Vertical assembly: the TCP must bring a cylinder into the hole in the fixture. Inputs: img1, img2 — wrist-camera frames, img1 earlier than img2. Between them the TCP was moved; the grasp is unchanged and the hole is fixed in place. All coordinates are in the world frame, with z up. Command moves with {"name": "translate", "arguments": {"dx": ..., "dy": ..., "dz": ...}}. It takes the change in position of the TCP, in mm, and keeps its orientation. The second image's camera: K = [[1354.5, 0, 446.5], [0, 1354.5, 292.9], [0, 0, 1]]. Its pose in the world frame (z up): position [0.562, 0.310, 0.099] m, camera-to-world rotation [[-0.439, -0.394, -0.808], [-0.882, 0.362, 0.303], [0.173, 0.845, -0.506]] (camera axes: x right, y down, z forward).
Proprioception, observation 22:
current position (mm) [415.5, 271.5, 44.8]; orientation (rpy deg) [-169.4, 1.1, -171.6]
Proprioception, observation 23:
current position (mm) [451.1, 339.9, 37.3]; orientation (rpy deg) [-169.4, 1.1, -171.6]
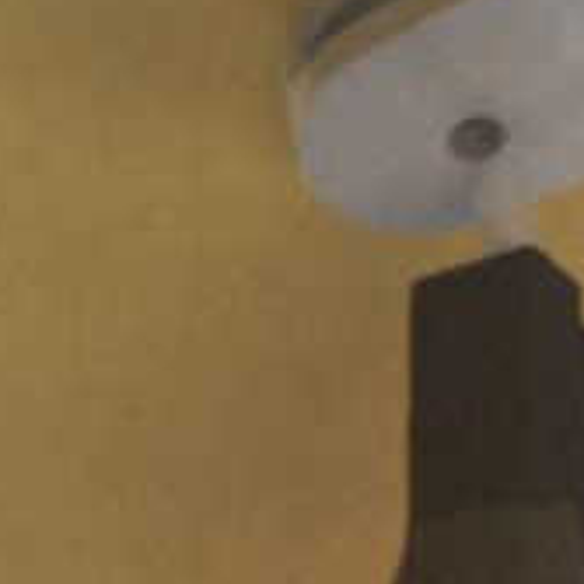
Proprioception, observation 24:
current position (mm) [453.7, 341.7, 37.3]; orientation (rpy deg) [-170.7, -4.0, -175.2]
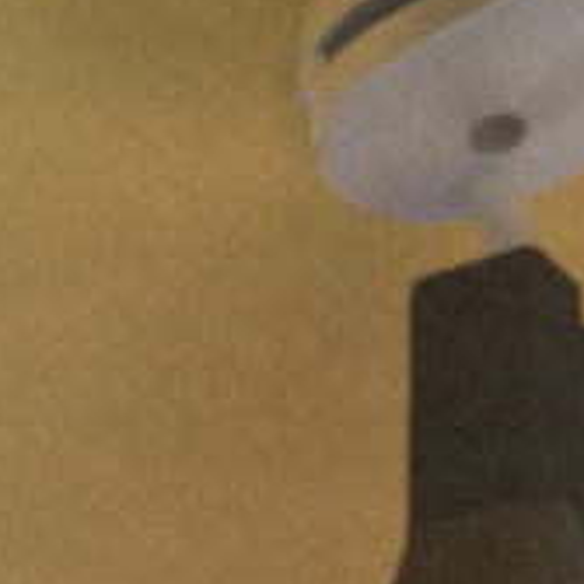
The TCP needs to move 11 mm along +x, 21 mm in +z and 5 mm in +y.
{"name": "translate", "arguments": {"dx": 11.0, "dy": 5.0, "dz": 21.0}}
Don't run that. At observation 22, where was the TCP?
[415.5, 271.5, 44.8]
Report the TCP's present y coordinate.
341.7
